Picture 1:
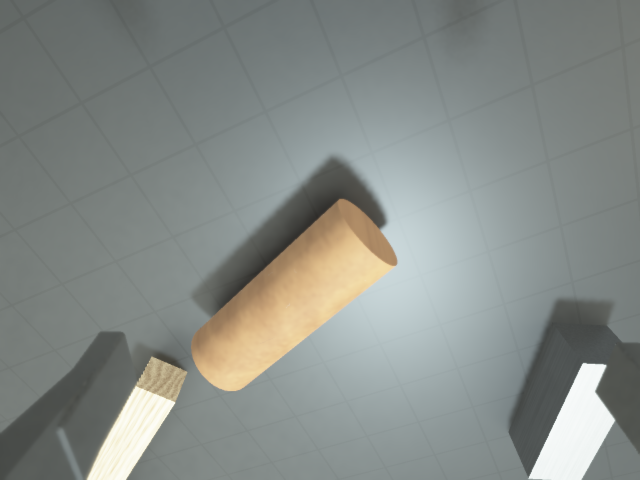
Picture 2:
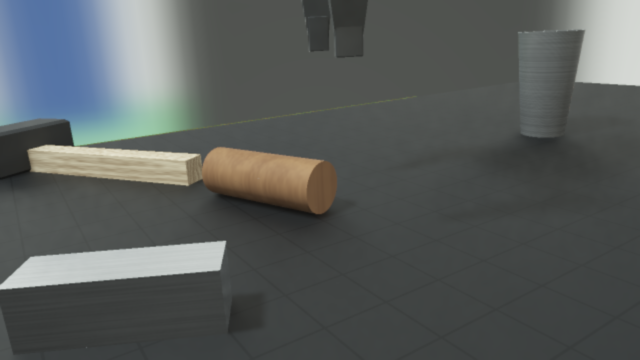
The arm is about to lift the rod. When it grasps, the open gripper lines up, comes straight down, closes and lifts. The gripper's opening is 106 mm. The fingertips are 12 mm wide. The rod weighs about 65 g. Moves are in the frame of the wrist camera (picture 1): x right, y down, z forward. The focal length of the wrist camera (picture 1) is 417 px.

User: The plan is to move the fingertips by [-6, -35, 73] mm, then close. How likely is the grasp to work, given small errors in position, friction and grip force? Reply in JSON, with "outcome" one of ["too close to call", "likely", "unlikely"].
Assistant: {"outcome": "unlikely"}

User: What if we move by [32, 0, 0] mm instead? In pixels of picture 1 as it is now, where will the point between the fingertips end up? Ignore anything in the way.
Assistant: [508, 361]

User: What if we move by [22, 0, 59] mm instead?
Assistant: [407, 314]

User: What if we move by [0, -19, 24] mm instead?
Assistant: [357, 269]

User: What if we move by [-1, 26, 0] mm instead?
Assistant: [363, 475]

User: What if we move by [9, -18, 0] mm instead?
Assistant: [408, 280]

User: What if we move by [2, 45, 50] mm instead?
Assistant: [356, 449]

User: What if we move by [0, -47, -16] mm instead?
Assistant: [375, 137]

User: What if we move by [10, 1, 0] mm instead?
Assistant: [410, 367]
